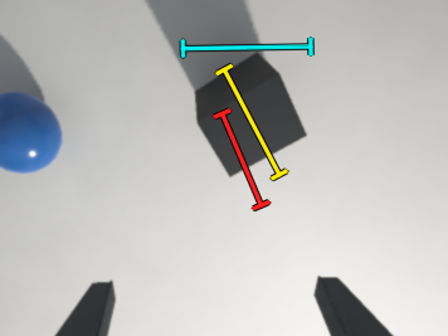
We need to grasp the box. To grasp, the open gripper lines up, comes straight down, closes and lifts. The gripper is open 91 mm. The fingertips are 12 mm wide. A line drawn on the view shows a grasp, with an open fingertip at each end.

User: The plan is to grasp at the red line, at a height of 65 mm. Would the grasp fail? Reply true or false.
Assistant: true
